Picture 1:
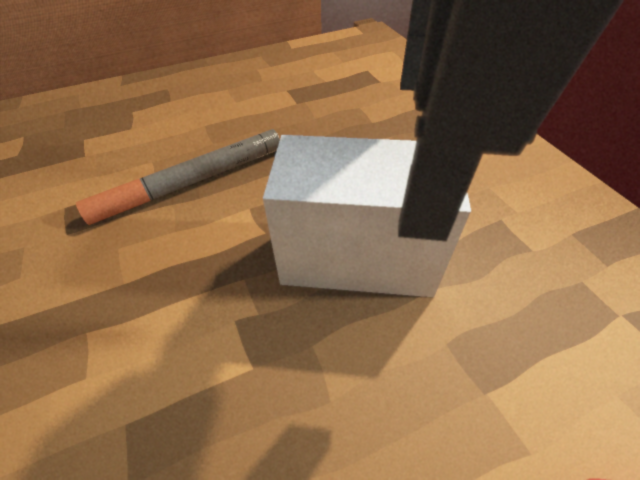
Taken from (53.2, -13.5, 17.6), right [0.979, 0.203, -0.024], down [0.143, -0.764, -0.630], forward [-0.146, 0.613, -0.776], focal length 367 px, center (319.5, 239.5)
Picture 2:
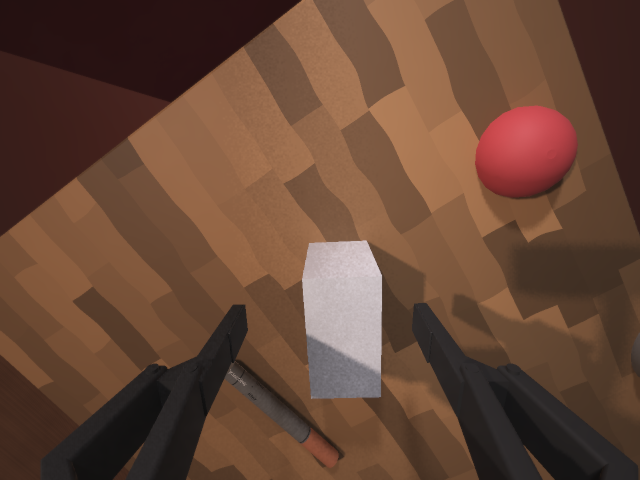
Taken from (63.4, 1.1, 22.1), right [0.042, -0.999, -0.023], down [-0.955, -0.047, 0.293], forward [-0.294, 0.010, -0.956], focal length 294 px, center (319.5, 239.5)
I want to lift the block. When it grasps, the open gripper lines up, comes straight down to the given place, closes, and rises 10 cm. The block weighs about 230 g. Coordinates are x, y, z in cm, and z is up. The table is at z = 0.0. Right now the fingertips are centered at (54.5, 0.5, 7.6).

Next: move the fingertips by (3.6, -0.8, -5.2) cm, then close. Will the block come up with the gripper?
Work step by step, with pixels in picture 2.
Open fingertips: (276, 232) and (410, 230)
Their height above the table: 2.3 cm
Way in: clear.
Between the pads: nothing. They close 0.6 cm to the side of it.
Answer: No.
